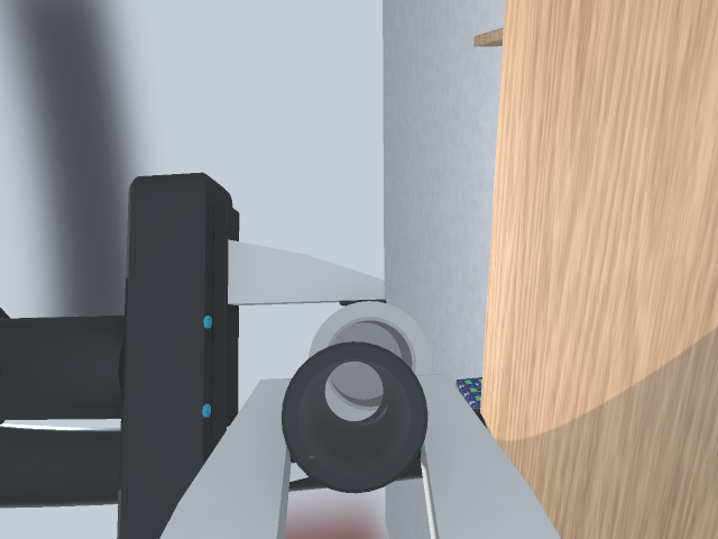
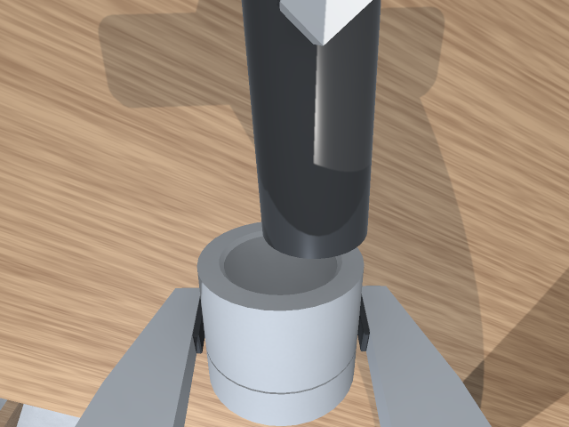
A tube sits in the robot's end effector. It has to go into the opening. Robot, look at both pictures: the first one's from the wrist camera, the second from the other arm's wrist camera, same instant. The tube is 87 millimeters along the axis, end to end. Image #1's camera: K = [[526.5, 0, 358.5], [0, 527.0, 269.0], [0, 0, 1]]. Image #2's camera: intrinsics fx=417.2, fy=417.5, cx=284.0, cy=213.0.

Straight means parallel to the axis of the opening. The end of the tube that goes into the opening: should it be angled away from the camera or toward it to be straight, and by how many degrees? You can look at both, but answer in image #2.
Toward the camera, 4°

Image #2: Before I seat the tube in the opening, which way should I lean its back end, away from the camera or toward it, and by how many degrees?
Away from the camera, by 4 degrees.

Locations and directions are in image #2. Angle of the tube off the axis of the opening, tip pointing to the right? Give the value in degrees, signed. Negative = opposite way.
2

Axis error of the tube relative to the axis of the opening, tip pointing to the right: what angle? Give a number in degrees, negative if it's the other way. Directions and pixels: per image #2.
2

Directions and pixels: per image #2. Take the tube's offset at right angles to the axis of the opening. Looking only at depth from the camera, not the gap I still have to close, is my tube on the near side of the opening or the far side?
It's on the near side.

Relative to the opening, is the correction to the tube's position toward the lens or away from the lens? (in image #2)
Away from the lens
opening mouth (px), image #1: (370, 363)
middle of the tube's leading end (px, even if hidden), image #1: (354, 391)
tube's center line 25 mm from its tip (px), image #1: (354, 395)
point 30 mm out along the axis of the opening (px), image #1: (380, 367)
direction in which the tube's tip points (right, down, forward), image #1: [-0.01, 0.18, 0.98]
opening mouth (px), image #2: (280, 257)
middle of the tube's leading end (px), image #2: (314, 227)
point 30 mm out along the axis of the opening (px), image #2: (279, 152)
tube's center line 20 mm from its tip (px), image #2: (313, 151)
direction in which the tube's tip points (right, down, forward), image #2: [0.05, 0.86, 0.50]
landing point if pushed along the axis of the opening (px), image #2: (313, 272)
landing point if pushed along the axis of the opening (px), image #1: (351, 387)

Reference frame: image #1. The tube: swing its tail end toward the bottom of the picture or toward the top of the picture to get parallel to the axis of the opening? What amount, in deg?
down, 3°

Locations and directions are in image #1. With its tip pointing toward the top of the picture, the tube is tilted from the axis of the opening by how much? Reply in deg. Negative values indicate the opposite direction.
-3
